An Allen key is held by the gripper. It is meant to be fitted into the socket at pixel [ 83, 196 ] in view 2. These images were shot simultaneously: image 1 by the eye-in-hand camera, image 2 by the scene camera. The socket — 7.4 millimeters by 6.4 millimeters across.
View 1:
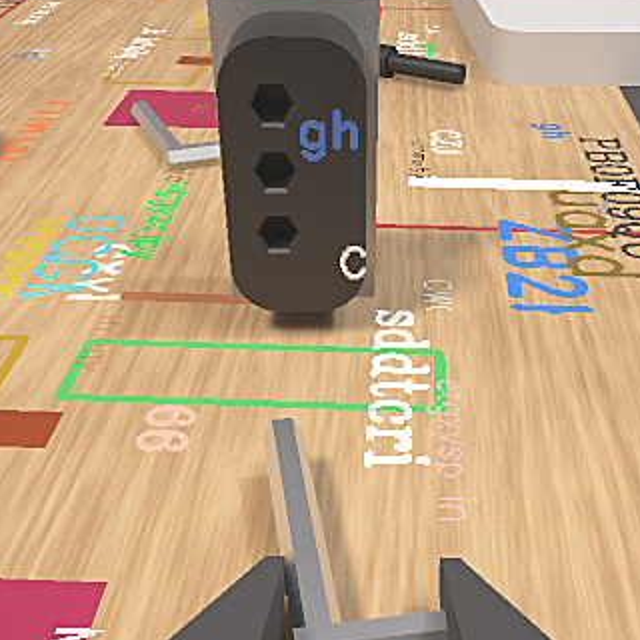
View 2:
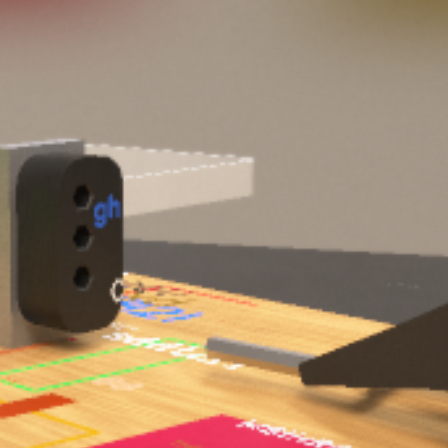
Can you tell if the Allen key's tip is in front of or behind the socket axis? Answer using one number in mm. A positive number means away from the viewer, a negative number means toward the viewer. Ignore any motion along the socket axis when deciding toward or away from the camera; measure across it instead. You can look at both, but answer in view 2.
12
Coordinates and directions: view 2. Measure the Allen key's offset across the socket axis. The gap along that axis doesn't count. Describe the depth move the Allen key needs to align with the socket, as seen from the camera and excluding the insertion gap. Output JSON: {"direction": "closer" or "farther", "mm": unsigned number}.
{"direction": "closer", "mm": 12}
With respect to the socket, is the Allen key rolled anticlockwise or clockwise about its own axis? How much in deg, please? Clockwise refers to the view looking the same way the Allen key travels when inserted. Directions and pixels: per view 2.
0°
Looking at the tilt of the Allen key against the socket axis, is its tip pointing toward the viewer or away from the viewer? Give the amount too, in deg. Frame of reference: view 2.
9° toward
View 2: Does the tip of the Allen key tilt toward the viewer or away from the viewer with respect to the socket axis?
Toward
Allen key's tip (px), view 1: (282, 431)
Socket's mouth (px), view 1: (271, 105)
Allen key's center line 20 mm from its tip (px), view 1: (296, 511)
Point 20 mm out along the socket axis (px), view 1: (264, 143)
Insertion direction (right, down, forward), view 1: [-0.02, -0.62, 0.79]
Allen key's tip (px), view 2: (209, 346)
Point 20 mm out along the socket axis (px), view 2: (132, 203)
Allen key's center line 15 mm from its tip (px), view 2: (257, 356)
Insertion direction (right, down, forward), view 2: [-0.65, -0.13, 0.75]
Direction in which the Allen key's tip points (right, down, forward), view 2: [-0.76, -0.15, 0.64]
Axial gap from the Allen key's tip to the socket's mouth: 47 mm
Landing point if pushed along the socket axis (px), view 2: (89, 321)
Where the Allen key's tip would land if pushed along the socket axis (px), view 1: (293, 298)
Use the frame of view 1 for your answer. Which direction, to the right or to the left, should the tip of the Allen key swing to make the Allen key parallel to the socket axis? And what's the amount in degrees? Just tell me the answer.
9° right
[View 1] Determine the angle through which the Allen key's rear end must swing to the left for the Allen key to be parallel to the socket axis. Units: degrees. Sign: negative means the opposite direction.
9
